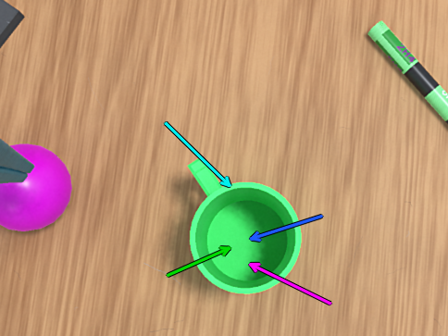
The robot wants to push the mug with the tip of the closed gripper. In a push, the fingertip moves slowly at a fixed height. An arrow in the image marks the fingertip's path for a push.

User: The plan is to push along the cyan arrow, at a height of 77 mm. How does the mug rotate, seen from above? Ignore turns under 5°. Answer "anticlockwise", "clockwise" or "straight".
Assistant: clockwise
